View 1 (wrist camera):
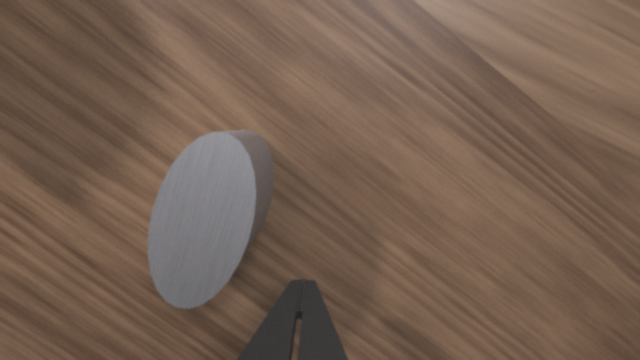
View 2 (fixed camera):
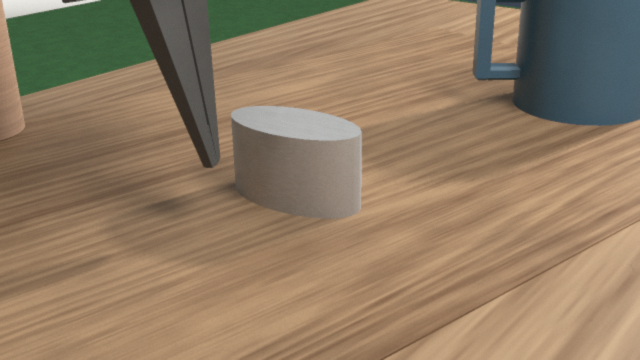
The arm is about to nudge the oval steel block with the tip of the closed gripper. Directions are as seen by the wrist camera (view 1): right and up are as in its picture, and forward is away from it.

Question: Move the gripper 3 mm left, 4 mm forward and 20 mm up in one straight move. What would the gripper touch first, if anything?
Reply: Nothing

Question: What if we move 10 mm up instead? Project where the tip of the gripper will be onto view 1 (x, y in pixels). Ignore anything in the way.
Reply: (303, 259)

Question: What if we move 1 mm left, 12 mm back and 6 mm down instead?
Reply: (298, 308)

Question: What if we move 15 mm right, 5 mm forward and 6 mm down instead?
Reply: (338, 292)

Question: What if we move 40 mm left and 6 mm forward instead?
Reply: (210, 279)

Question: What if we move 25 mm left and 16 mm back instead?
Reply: (231, 297)
